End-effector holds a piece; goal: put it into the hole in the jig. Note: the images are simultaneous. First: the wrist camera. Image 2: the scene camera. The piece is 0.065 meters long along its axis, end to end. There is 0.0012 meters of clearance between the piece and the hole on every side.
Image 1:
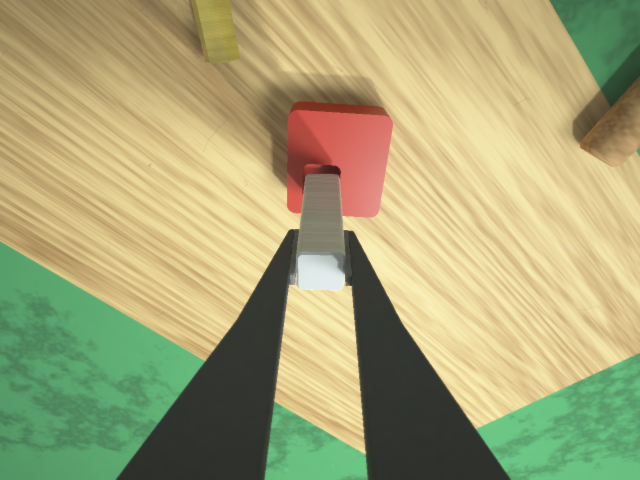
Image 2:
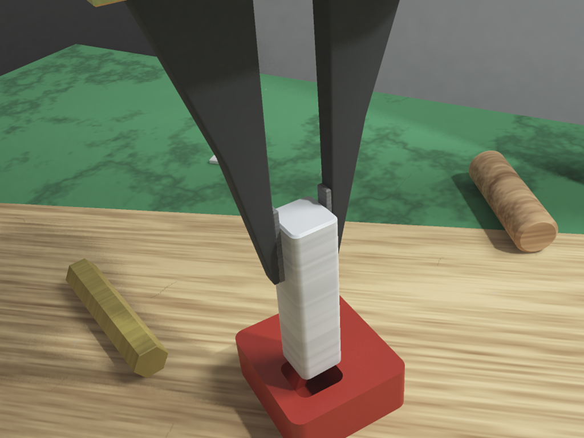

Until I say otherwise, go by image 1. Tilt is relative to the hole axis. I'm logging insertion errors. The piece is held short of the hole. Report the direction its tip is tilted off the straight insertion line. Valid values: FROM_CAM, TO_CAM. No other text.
TO_CAM
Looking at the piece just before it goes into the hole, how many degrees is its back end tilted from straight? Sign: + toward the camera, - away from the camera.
-2°
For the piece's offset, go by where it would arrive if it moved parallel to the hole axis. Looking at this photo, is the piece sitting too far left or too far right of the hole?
It's sitting too far right.
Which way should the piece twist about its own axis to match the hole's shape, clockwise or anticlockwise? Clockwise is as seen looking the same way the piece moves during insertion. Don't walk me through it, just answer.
clockwise
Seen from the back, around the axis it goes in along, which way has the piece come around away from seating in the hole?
Counterclockwise
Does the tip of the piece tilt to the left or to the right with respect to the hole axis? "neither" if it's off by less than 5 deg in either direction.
neither
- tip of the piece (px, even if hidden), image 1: x=322, y=189
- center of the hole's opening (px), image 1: x=321, y=182
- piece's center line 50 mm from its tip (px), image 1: x=321, y=247
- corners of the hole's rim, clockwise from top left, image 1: x=303, y=163, x=341, y=165, x=338, y=200, x=301, y=198
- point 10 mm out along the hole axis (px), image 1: x=320, y=190
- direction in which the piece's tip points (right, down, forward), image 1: [0.01, -0.56, 0.83]
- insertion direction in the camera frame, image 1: [0.01, -0.53, 0.85]
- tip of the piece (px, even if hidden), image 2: x=311, y=357
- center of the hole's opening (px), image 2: x=311, y=372
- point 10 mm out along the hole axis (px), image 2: x=309, y=353
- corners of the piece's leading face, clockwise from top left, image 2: x=283, y=353, x=317, y=335, x=340, y=361, x=305, y=380
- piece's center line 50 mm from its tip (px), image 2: x=304, y=253
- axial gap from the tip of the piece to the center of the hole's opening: 7.8 mm
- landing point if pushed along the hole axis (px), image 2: x=313, y=371
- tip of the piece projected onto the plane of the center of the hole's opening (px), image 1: x=322, y=182
